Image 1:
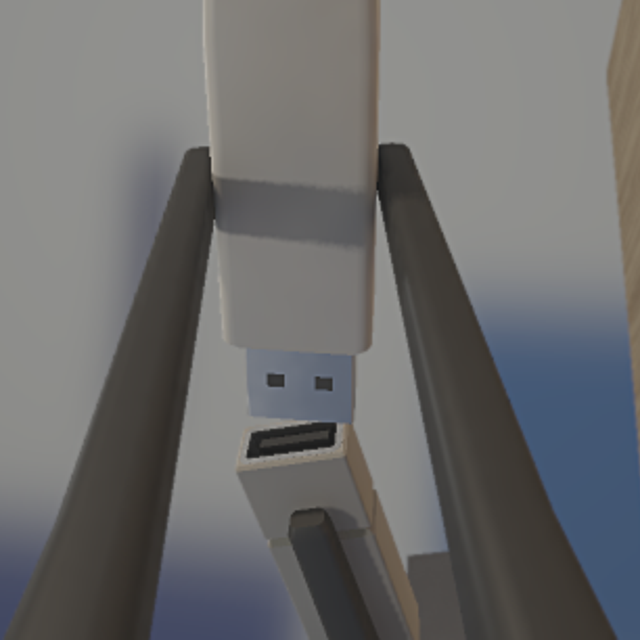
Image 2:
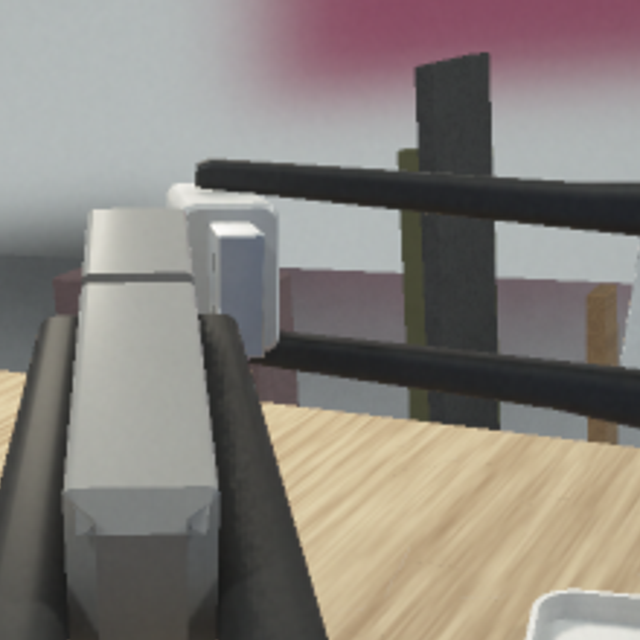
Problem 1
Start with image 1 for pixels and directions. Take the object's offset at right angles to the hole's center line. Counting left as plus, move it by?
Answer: 3 mm

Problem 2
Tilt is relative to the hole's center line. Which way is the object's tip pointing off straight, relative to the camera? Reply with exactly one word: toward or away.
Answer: away

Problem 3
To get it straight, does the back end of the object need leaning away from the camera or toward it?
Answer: Away from the camera

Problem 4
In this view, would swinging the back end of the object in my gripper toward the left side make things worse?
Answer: No

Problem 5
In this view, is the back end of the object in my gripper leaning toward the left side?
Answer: No

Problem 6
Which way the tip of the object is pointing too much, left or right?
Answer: It points too much to the left.

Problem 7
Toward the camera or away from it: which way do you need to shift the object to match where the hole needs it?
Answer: Away

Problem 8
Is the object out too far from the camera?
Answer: No

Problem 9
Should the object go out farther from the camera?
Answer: Yes

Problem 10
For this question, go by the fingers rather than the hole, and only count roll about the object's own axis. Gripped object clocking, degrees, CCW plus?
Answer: -8°

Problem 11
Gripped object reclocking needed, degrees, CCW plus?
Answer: +8°

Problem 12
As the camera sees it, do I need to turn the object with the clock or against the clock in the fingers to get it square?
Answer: against
